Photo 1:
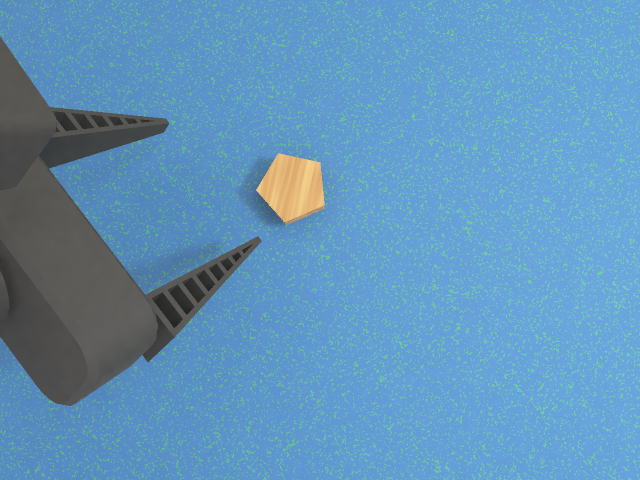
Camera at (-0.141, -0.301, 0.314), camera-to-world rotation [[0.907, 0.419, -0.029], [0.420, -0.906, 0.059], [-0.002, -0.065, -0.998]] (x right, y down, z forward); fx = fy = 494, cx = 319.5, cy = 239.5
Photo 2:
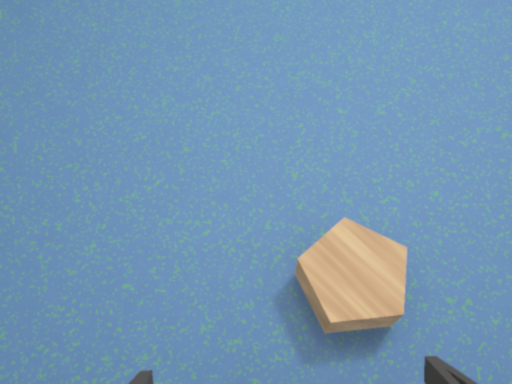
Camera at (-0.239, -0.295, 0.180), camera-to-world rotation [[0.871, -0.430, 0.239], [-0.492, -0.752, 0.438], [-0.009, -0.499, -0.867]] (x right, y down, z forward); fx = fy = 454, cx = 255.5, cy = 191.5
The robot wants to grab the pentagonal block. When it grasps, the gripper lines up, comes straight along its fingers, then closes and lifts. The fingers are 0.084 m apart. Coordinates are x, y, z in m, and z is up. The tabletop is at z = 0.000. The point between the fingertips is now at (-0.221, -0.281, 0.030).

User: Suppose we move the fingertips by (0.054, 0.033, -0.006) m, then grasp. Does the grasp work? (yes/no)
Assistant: no
